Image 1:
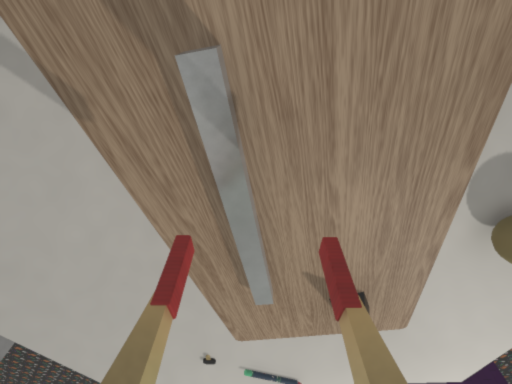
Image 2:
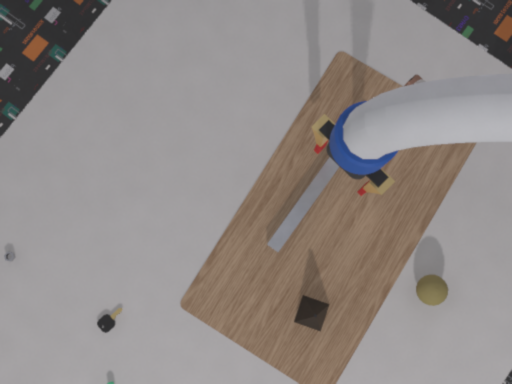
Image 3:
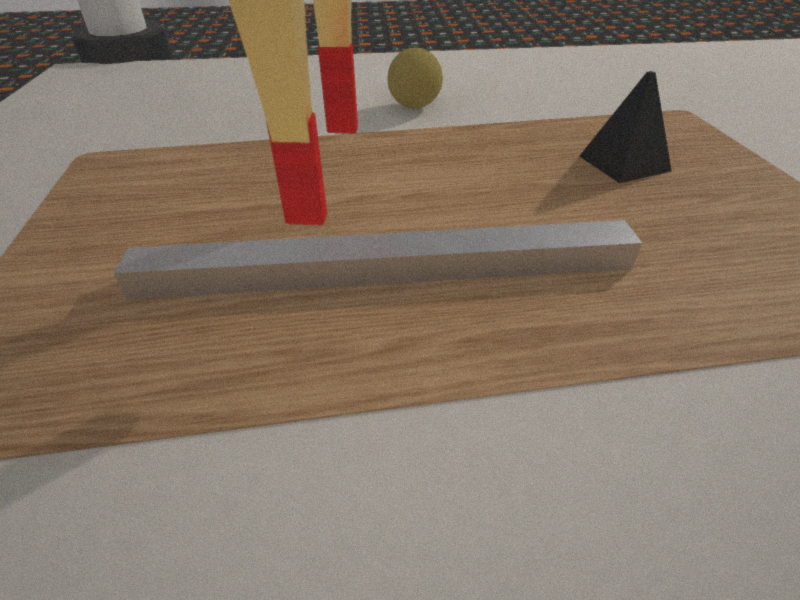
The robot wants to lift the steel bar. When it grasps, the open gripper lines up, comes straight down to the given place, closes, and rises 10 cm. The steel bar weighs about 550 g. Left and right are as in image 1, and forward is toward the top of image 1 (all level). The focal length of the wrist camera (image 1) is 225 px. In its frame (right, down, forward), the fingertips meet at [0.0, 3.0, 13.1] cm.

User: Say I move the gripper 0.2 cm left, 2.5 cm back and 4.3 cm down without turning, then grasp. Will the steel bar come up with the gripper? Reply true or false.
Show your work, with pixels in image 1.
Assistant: Open fingertips: [208, 220] and [300, 221]
Their height above the table: 0.5 cm
Way in: clear.
The fingers overlap it by 1.0 cm from their tips.
Width at the pads: 2.1 cm
Once gripped, the pads press on it about 5° from head-on.
Weight: about 550 g
Center of mass: [244, 223], 0.0 cm horizontally from the middle of where it's gripped
The pads can hold that.
Answer: true

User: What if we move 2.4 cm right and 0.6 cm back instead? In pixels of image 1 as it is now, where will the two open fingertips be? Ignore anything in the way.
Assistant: [234, 250] and [358, 251]

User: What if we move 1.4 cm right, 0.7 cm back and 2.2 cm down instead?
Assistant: [222, 224] and [331, 226]

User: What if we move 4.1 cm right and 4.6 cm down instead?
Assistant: [262, 194] and [362, 195]

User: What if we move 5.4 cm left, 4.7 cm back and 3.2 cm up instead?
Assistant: [105, 335] and [228, 336]

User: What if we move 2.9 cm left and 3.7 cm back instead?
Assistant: [160, 277] and [268, 279]

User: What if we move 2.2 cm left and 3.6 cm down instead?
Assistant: [173, 202] and [277, 204]

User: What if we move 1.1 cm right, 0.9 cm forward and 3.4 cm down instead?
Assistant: [218, 195] and [327, 196]

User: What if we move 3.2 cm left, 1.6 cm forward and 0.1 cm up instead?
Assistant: [128, 224] and [266, 226]
